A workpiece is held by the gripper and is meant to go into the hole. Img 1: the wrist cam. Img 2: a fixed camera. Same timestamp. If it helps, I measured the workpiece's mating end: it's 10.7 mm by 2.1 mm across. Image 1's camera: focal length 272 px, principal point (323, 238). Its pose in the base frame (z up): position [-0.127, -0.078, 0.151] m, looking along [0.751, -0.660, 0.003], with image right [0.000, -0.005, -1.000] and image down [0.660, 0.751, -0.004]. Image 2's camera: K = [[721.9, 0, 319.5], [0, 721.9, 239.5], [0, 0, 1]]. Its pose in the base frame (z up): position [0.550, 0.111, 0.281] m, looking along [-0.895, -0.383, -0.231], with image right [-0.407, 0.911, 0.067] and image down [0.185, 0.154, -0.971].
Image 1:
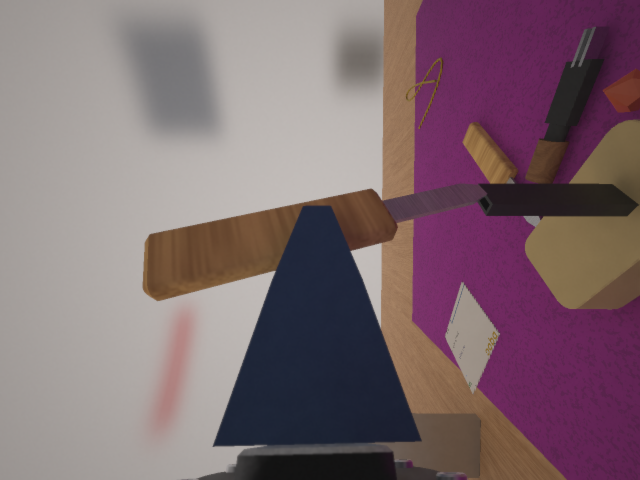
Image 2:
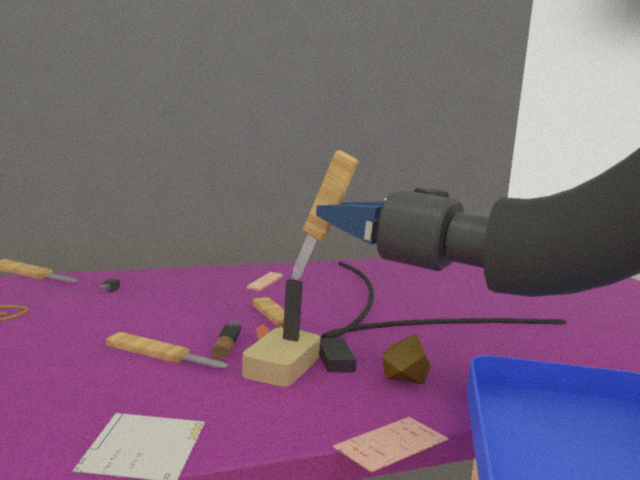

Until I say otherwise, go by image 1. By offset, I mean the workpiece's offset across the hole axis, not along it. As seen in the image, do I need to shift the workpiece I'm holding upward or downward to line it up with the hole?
downward
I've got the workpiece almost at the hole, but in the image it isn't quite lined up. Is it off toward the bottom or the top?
top
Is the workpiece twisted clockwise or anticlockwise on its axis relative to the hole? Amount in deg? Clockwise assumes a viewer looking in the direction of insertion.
clockwise, 8 deg
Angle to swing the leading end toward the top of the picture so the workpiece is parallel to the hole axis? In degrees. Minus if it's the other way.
-11
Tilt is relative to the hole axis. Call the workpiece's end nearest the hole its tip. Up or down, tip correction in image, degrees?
Down 11°
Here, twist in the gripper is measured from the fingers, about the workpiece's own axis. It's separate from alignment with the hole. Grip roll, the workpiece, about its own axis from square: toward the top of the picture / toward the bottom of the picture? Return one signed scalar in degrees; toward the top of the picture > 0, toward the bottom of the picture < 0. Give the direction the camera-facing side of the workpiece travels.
0
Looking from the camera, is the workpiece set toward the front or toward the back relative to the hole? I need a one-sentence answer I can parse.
It is set toward the front.
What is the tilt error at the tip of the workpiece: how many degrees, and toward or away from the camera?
16° away from the camera
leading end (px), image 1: (482, 190)
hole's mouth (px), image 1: (482, 199)
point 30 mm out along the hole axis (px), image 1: (413, 199)
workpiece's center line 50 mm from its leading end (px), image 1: (377, 214)
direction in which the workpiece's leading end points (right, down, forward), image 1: [0.94, -0.23, 0.23]
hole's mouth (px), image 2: (294, 280)
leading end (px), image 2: (295, 278)
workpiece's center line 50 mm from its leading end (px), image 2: (314, 233)
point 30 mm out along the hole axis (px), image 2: (296, 250)
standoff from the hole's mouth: 1 mm
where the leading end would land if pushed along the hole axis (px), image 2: (294, 279)
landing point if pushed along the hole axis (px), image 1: (484, 190)
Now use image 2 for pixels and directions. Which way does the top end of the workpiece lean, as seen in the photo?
Right
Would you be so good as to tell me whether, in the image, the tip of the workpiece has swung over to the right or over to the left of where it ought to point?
It has swung 18° over to the left.
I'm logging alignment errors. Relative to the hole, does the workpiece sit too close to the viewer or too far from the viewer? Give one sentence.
It sits too far from the viewer.
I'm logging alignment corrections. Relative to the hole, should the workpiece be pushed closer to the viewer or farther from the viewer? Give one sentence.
It should be pushed closer to the viewer.
